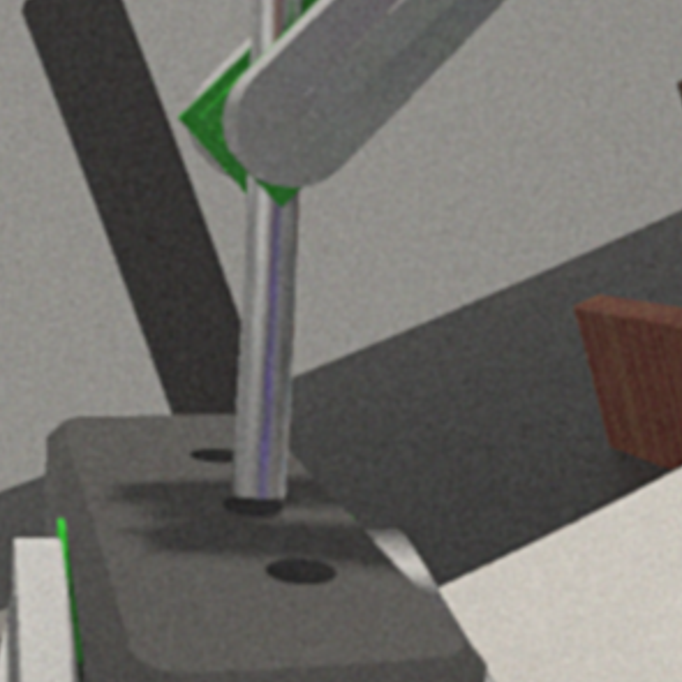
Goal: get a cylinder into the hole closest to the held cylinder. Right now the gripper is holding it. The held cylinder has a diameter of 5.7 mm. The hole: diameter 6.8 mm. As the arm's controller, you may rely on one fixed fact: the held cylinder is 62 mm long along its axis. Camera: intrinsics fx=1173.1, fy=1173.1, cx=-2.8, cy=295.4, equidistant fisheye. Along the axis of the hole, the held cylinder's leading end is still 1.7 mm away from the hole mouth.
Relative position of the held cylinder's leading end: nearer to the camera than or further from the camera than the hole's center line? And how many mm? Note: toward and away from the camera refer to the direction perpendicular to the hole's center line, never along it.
nearer, 1.8 mm
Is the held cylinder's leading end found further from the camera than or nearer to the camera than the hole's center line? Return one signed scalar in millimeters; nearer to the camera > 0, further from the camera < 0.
+1.8
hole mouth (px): (252, 505)
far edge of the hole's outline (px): (253, 495)
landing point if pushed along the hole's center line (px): (256, 510)
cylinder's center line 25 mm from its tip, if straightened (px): (270, 260)
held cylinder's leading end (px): (258, 495)
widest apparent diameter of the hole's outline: 62 px
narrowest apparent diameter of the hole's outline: 19 px
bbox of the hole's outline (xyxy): [221, 495, 283, 515]
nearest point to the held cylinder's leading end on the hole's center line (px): (253, 489)
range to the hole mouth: 12.8 cm
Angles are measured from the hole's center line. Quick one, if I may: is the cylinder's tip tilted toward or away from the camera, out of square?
Toward
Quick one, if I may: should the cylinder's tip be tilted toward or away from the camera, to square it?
Away
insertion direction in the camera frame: [-0.01, 0.99, 0.14]
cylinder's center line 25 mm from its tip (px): (270, 260)
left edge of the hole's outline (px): (221, 503)
